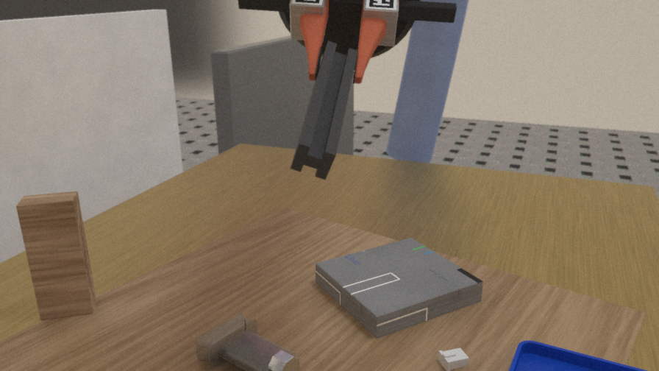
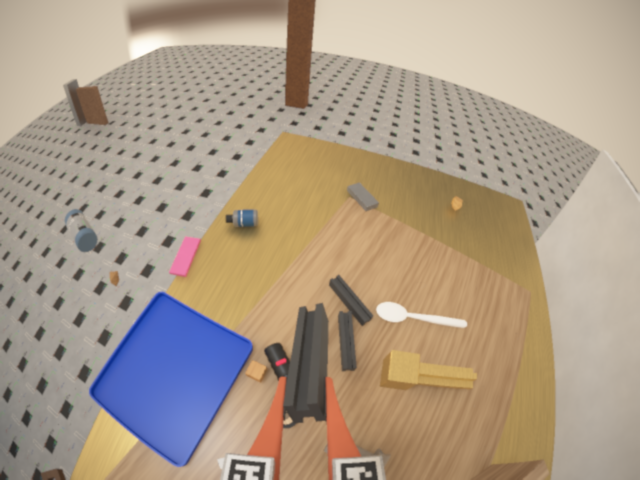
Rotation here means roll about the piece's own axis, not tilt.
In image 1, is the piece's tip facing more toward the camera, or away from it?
Toward
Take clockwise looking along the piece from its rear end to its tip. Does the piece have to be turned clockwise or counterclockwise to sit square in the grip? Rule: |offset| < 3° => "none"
Clockwise
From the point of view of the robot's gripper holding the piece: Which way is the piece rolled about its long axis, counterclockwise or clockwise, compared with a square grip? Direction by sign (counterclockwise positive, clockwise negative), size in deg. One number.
16
